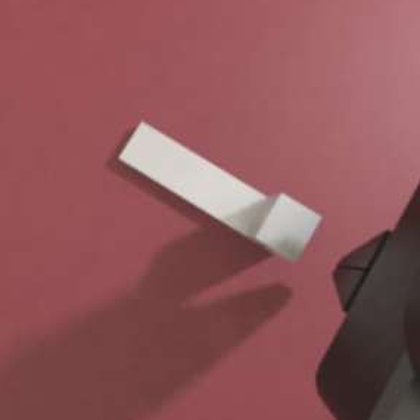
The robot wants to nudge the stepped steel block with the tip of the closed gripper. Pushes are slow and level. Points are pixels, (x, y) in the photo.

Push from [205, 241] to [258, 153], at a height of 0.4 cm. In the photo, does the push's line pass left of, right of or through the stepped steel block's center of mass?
Left of it

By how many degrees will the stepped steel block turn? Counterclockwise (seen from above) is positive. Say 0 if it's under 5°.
-52
